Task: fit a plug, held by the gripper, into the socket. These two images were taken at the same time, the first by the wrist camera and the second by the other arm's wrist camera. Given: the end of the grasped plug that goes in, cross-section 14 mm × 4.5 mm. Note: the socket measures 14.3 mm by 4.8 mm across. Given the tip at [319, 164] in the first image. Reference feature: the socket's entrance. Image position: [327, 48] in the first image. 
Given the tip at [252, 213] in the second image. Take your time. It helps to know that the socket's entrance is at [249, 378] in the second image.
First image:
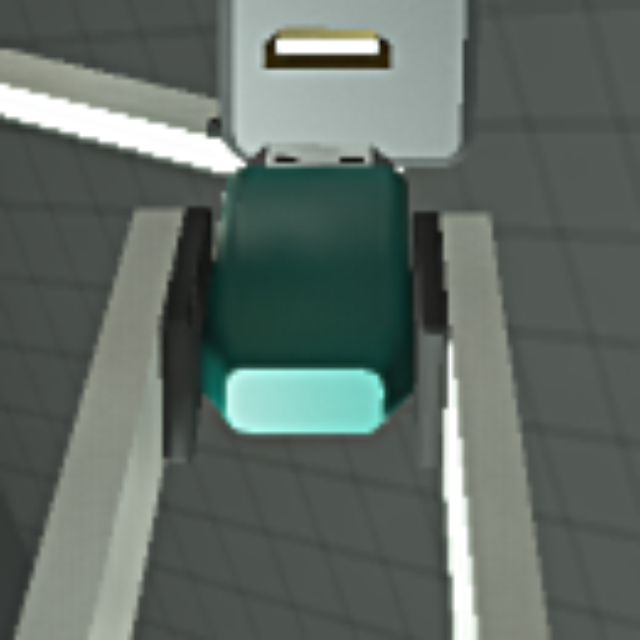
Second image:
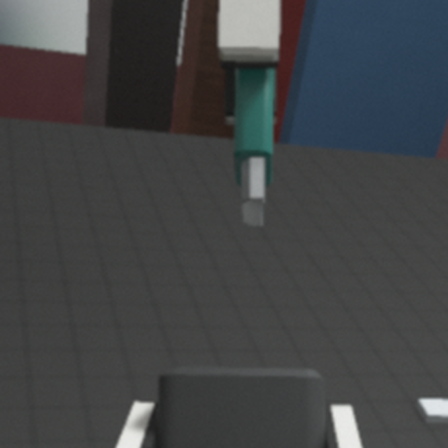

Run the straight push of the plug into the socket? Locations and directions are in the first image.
Yes. It's lined up and straight, so guide it straight in.
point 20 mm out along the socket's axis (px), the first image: [323, 110]
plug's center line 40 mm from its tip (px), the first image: [307, 358]
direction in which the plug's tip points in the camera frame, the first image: [0.01, -0.41, 0.91]
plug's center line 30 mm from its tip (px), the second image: [255, 78]
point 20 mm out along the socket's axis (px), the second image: [251, 283]
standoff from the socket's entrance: 35.1 mm
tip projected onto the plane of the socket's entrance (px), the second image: [249, 378]
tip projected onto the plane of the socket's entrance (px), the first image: [327, 48]

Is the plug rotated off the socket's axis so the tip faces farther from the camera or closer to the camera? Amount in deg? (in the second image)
0°
